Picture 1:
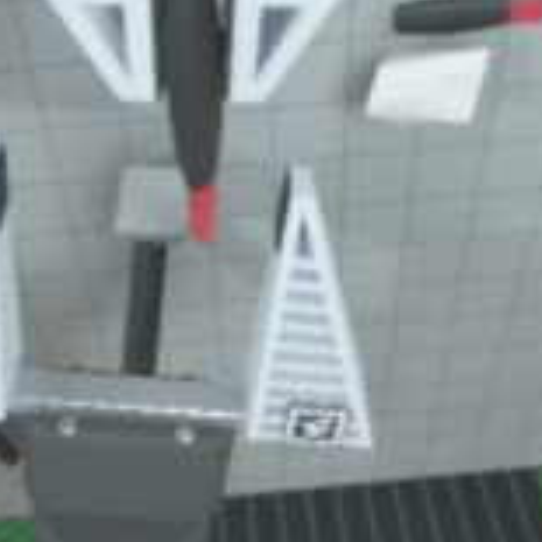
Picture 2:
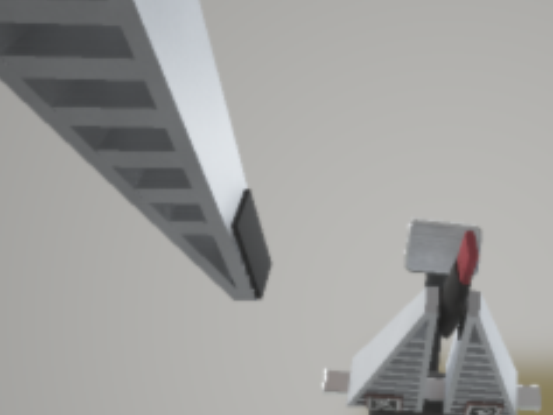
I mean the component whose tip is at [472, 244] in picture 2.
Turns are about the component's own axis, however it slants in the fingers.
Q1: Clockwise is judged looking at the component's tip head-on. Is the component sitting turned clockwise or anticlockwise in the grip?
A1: anticlockwise
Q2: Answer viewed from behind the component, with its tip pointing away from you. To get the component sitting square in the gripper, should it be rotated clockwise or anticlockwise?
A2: anticlockwise
